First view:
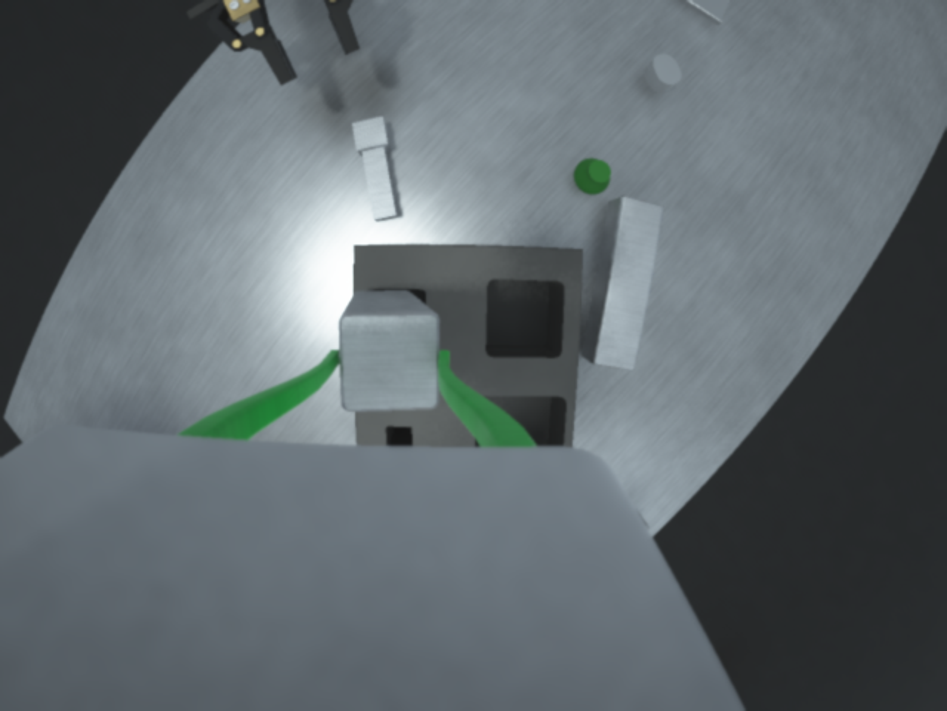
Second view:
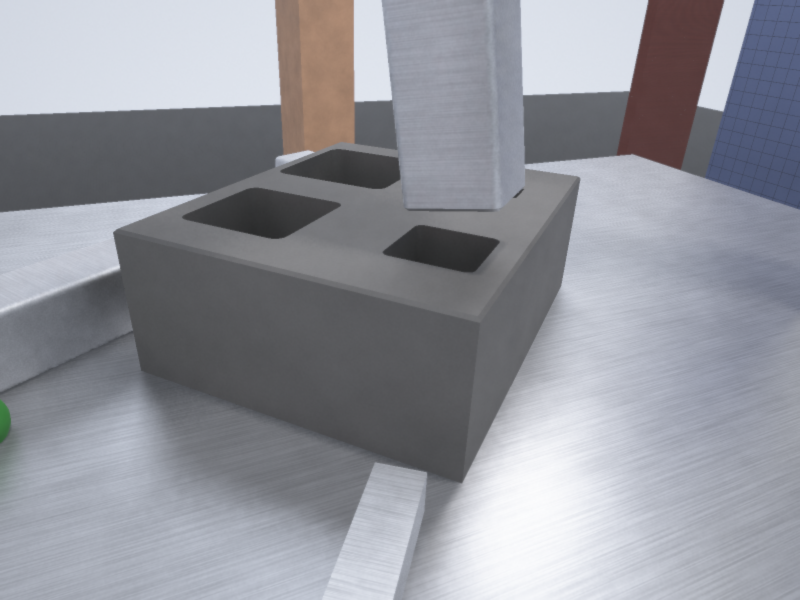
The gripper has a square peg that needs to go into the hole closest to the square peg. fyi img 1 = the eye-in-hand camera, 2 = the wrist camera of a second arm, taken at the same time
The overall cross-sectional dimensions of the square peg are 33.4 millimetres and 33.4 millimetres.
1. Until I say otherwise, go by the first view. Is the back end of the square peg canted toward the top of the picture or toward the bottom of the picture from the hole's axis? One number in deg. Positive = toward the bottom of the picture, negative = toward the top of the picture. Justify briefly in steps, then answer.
Tip at (381, 320)
50 mm back along its center line: (384, 332)
If it were straight, that would be at (366, 331)
The difference has a component of 2.2 px toward the bottom of the picture
At about 2.13 px/mm, that's 2.2 / 2.13 = 1.0 mm
Its back end leans asin(1.0 / 50) = 1° that way, so its tip points toward the top of the picture
=> 1
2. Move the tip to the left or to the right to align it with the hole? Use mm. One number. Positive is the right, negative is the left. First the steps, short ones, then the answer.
Tip at (381, 320), hole at (397, 317)
Gap along the axis ≈ 18.9 mm
Pushed straight in, it lands at (386, 316)
Its miss has a component of 11.6 px to the left
Scale that way ≈ 1.64 px/mm
Offset = 11.6 / 1.64 = 7.1 mm
=> 7.1
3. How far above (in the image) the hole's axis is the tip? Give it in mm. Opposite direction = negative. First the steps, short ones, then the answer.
Tip at (381, 320), hole at (397, 317)
Gap along the axis ≈ 18.9 mm
Pushed straight in, it lands at (386, 316)
Its miss has a component of 0.4 px toward the top of the picture
Scale that way ≈ 1.65 px/mm
Offset = 0.4 / 1.65 = 0.2 mm
=> 0.2
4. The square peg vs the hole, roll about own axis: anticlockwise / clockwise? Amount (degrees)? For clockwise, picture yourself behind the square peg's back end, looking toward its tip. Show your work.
Across its tip, its midline runs from (354, 320) to (409, 319)
Matched to the hole, that would run from (354, 320) to (409, 319)
So it's rolled about 0°
=> 0 deg
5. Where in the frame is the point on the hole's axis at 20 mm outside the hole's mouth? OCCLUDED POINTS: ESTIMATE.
(394, 320)
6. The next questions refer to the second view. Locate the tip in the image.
(466, 198)
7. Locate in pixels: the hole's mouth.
(442, 246)
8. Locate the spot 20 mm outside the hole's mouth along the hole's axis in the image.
(446, 192)
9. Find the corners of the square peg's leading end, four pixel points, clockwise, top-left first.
(405, 211), (439, 188), (522, 187), (498, 211)
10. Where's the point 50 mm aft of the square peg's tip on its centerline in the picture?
(455, 37)
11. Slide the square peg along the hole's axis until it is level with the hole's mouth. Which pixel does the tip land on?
(461, 250)
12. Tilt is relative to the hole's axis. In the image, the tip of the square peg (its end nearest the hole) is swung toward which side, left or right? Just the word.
right
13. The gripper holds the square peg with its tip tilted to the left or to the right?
The tip is tilted to the right.
